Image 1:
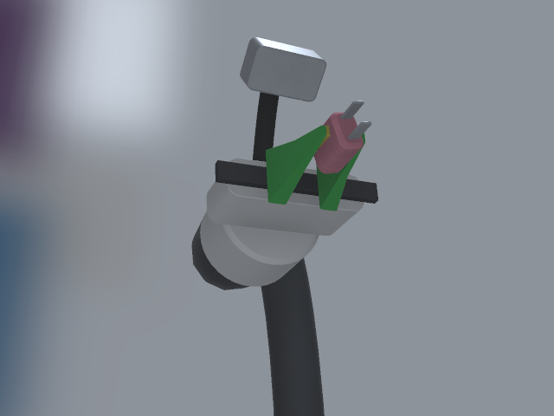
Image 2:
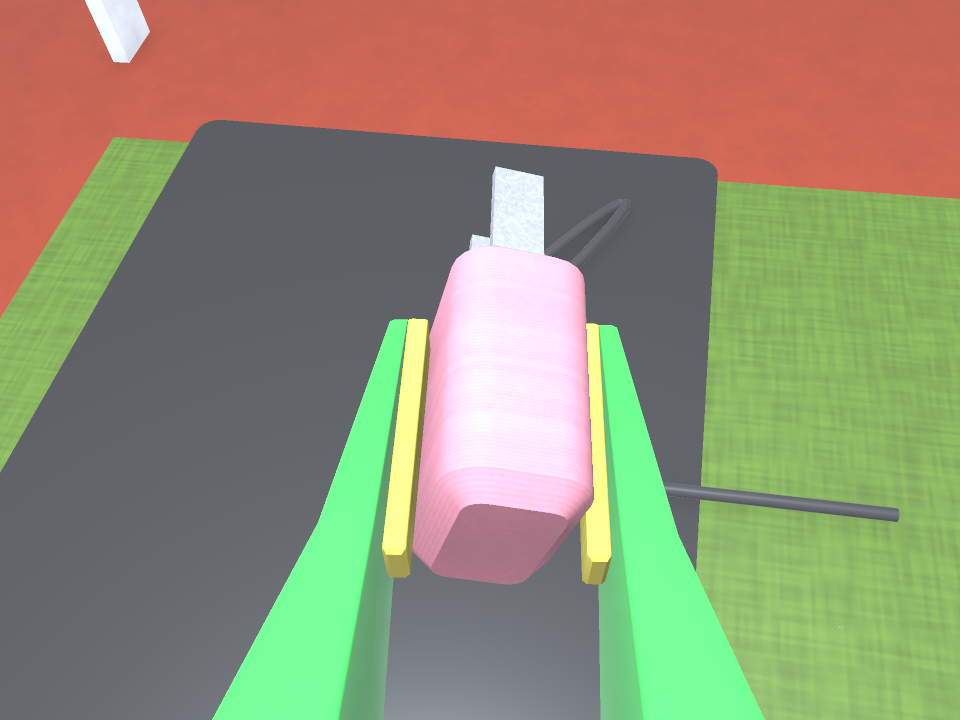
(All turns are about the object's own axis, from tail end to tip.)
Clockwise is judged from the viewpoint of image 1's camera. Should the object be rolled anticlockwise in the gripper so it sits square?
no
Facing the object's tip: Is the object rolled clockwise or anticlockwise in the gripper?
anticlockwise
